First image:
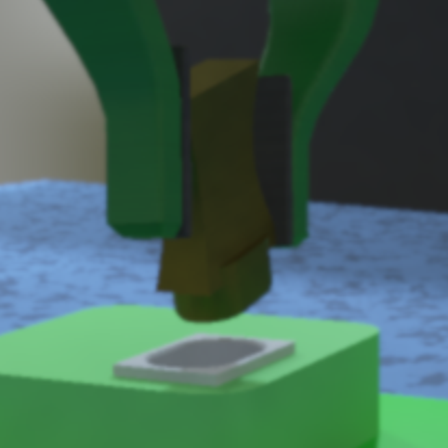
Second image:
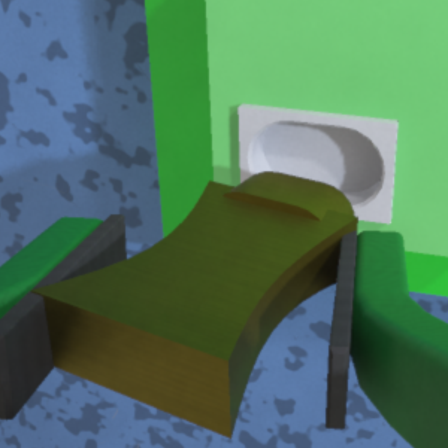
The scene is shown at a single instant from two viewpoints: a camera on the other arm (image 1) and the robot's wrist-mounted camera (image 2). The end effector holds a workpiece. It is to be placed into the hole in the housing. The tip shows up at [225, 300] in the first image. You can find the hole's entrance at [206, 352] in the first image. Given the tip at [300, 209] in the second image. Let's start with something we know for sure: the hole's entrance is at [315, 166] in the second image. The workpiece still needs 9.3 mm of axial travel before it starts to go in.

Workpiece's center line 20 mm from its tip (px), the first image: [210, 188]
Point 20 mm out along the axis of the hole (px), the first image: [203, 237]
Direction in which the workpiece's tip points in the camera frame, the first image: [0.11, 0.92, 0.37]
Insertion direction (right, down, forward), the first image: [0.02, 0.98, 0.20]
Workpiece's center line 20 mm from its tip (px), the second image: [228, 272]
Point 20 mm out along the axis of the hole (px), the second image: [278, 220]
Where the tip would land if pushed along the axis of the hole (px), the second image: [315, 185]
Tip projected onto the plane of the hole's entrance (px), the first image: [226, 354]

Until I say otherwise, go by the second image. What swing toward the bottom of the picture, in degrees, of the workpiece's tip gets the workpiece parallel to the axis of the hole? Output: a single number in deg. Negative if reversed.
-1

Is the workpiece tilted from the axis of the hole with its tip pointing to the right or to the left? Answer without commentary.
Right

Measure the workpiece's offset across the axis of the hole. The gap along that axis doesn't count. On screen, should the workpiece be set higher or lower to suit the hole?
higher

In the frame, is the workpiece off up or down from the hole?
down
